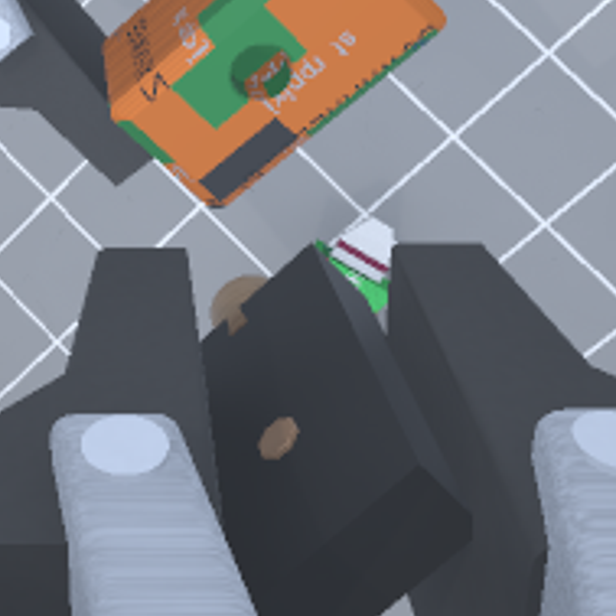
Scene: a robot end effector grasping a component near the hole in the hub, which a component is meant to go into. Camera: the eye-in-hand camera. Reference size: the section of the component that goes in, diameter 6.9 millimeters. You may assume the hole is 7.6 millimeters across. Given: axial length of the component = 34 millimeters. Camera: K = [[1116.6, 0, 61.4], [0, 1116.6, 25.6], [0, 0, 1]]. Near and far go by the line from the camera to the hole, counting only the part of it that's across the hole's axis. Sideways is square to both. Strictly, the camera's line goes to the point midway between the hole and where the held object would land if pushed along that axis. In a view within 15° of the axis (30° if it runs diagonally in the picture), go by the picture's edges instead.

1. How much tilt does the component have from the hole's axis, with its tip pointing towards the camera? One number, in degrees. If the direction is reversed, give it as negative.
-10
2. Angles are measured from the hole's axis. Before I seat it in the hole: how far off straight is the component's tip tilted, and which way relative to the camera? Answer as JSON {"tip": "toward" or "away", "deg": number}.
{"tip": "away", "deg": 10}
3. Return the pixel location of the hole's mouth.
(262, 74)
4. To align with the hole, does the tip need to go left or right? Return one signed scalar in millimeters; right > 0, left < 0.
9.2
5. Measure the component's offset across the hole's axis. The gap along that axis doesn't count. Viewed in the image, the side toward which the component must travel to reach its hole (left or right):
Right
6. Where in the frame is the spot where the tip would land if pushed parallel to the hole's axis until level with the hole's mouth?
(189, 93)
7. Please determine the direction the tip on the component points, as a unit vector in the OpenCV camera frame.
[-0.01, -0.20, 0.98]
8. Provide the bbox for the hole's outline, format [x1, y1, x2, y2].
[231, 46, 293, 101]
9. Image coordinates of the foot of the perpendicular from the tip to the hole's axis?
(352, 285)
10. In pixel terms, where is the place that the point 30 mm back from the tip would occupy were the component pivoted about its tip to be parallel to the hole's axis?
(329, 604)
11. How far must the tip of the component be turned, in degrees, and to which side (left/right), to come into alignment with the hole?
4 degrees, right
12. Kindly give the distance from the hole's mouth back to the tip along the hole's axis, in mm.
43.2 mm
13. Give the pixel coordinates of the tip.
(248, 309)
